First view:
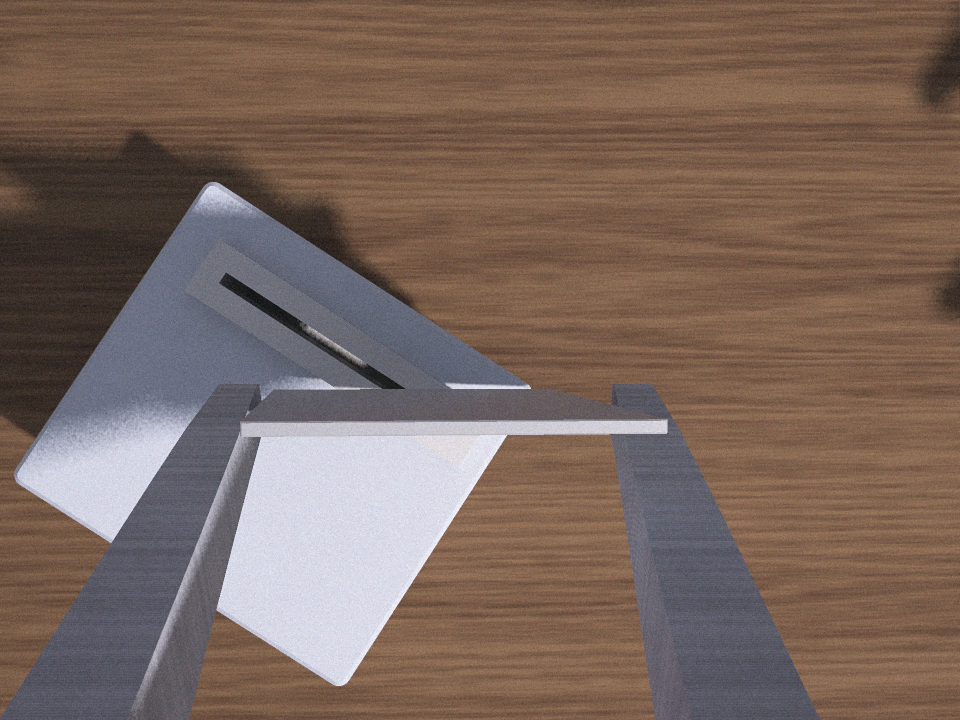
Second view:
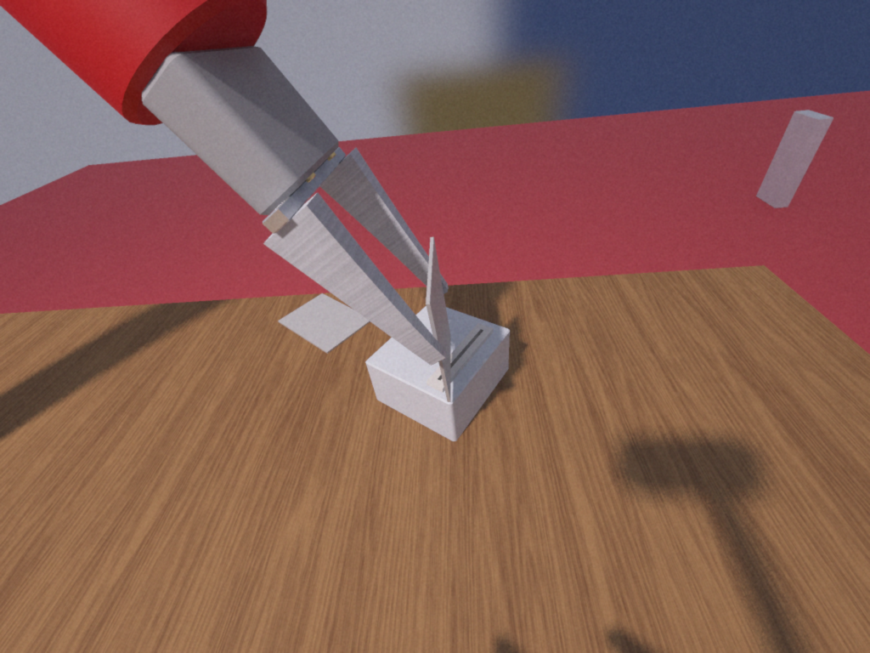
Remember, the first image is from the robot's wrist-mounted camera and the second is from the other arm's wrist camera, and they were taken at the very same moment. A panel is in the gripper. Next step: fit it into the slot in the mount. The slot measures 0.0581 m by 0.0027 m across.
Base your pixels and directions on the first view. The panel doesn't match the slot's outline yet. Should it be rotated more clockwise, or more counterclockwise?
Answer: It should be rotated more clockwise.
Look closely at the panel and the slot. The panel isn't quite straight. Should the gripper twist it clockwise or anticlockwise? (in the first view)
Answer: clockwise
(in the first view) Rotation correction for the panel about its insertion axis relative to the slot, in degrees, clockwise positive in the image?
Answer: +33
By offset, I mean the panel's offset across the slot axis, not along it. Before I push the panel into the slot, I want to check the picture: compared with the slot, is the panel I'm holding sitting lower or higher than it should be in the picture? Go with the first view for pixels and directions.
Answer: lower
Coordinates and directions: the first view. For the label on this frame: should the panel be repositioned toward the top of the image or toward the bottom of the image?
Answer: Top
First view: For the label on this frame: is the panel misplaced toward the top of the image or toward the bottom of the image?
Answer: Bottom
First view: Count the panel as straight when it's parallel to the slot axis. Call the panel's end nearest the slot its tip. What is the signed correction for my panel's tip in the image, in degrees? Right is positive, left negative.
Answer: 5°
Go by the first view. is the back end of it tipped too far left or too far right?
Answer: right
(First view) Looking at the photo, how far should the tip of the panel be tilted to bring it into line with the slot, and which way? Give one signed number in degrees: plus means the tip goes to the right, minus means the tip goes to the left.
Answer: 5°
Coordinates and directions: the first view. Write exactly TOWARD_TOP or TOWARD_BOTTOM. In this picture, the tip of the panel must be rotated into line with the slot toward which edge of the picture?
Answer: TOWARD_BOTTOM
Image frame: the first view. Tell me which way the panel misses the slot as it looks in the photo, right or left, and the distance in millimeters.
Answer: Right, 16.0 millimeters
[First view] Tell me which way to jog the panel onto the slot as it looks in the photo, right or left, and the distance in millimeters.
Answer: Left, 16.0 millimeters
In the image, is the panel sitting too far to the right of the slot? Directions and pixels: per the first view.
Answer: Yes
